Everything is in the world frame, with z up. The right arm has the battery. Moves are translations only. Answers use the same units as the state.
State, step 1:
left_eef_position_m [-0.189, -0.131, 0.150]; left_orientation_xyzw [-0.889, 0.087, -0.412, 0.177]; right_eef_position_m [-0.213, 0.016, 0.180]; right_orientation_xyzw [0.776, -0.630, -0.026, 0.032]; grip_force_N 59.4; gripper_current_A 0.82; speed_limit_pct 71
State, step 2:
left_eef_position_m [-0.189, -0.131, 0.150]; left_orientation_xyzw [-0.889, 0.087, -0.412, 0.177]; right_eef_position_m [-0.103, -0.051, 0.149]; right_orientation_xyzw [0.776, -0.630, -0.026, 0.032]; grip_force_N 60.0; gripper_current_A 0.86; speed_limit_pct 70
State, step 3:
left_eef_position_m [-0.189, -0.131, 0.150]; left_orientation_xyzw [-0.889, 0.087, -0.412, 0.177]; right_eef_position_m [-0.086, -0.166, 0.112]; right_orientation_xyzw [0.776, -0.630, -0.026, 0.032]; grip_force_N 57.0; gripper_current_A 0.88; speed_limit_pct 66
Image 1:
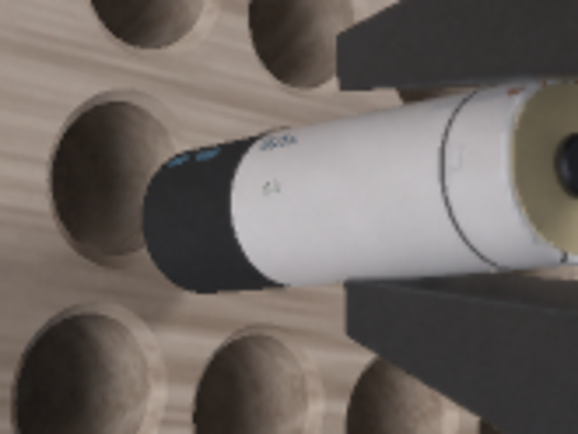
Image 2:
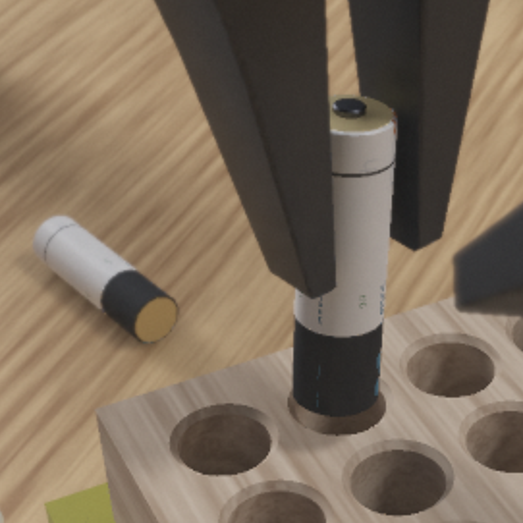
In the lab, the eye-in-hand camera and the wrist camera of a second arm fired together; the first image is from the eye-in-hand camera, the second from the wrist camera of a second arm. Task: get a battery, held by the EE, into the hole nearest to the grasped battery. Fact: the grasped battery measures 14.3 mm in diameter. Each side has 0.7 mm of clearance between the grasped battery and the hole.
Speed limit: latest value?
66%
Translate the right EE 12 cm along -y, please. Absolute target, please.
[-0.086, -0.286, 0.112]
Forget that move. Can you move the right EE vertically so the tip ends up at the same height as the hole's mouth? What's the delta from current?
[0.000, 0.000, -0.007]
